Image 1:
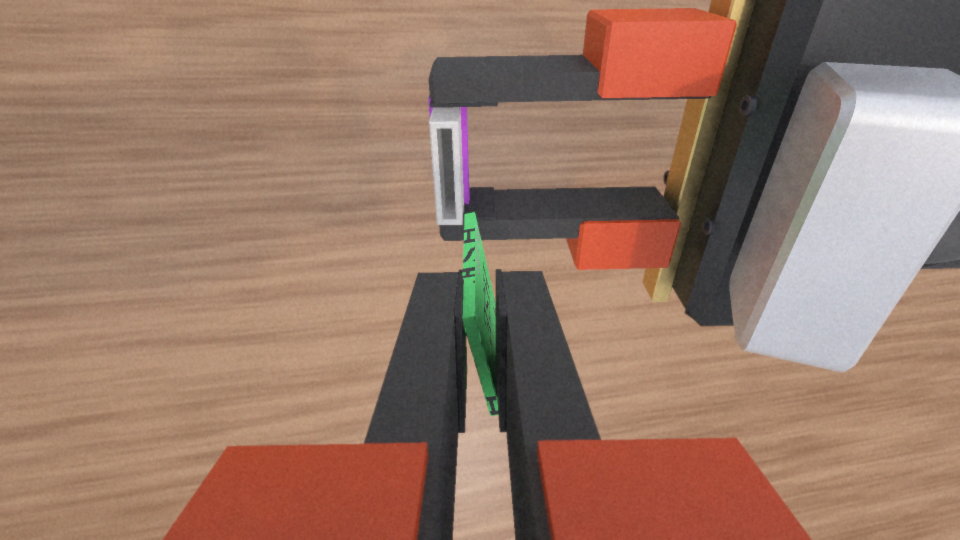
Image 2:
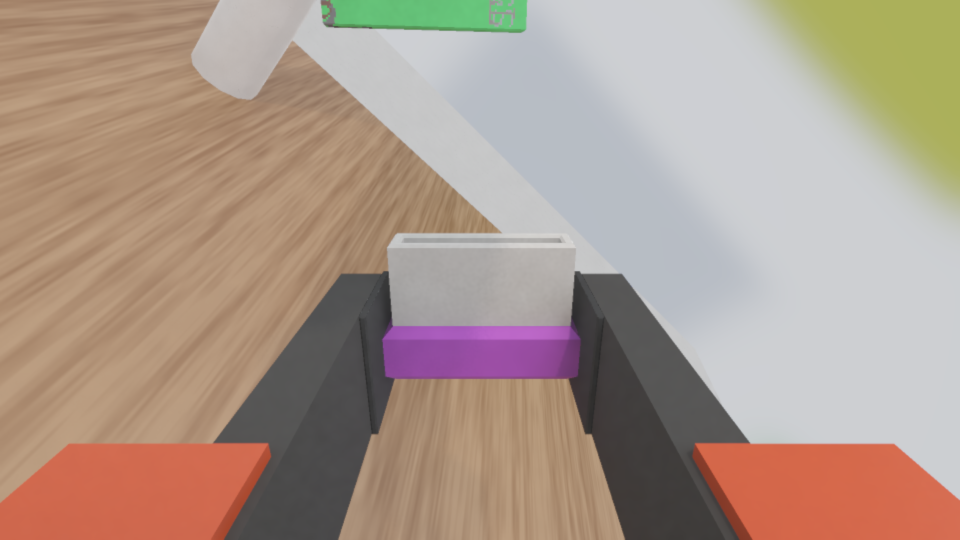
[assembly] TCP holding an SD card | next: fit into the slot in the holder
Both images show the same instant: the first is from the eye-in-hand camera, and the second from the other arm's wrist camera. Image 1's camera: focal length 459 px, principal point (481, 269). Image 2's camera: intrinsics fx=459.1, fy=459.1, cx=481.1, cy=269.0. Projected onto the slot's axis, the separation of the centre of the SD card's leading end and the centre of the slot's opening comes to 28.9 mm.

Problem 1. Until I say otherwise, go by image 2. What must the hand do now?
Roll the SD card 10° clockwise, as seen from its back end. Move the SD card 7 mm to the right and 9 mm further from the camera. Then slide it straight in.
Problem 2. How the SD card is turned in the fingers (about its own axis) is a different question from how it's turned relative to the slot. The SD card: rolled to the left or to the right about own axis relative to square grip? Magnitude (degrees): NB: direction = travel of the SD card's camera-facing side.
10° right
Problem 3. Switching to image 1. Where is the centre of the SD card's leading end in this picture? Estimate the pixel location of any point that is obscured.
(481, 260)
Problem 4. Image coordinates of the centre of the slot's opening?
(446, 177)
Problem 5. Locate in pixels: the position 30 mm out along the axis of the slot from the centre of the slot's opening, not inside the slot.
(438, 237)
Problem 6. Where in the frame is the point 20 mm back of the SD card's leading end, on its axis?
(482, 321)
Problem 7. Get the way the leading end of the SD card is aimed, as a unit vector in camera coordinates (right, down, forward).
[-0.01, -0.58, 0.81]
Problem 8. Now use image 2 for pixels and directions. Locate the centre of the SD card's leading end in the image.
(427, 29)
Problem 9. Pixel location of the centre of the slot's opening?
(481, 238)
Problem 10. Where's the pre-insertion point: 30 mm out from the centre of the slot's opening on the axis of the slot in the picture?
(481, 30)
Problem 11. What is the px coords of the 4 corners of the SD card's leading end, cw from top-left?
(323, 25), (526, 31), (521, 33), (325, 27)
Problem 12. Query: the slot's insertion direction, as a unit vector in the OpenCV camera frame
[0.00, 0.94, 0.34]
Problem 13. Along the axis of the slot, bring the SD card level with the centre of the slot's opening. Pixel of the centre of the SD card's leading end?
(436, 256)
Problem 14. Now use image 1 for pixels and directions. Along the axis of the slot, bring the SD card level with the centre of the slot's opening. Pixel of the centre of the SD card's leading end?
(481, 199)
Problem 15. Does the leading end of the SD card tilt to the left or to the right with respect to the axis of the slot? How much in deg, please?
1° left
